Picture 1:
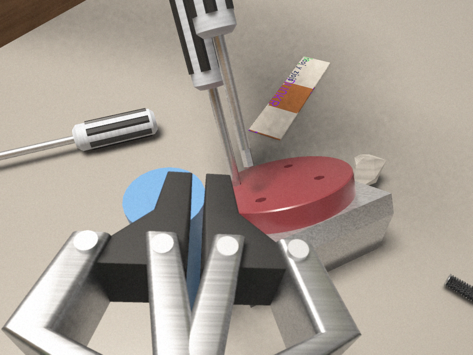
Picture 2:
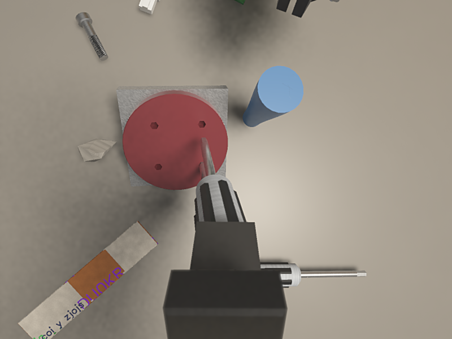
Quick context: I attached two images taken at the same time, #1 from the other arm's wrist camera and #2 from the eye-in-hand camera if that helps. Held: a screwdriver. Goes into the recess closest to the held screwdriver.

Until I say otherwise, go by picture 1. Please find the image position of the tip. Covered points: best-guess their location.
x=249, y=166
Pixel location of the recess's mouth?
x=260, y=199
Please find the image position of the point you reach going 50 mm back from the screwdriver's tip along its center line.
x=226, y=72
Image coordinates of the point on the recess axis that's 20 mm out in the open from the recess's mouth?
x=252, y=165
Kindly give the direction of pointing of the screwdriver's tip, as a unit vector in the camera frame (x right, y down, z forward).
[0.23, 0.93, 0.30]
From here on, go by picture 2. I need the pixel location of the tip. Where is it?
x=203, y=140
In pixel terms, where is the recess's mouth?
x=201, y=124
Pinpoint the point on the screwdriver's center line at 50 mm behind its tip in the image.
x=210, y=172
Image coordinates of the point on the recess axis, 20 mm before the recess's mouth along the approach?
x=203, y=133
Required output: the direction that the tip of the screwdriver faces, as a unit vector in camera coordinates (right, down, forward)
[-0.15, -0.47, 0.87]
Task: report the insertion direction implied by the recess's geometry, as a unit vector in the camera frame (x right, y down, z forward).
[-0.15, -0.47, 0.87]
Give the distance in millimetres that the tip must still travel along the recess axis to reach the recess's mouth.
17.9 mm
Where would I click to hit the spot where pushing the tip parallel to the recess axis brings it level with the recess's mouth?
x=201, y=132
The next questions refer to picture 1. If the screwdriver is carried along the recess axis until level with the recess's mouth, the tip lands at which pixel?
x=256, y=196
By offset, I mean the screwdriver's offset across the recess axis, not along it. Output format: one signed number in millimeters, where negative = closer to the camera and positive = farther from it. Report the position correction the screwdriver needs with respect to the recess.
-6.2
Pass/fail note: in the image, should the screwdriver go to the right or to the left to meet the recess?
To the right
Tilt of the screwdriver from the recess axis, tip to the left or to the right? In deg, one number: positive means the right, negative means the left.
0
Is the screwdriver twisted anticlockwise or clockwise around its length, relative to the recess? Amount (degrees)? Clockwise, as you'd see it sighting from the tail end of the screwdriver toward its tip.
Unclear from this view: somewhere between 19 degrees clockwise and 13 degrees anticlockwise. I'd look again from closer, or from another side.
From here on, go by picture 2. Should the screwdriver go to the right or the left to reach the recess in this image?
The right
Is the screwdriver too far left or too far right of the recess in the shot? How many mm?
Left, 1.5 mm
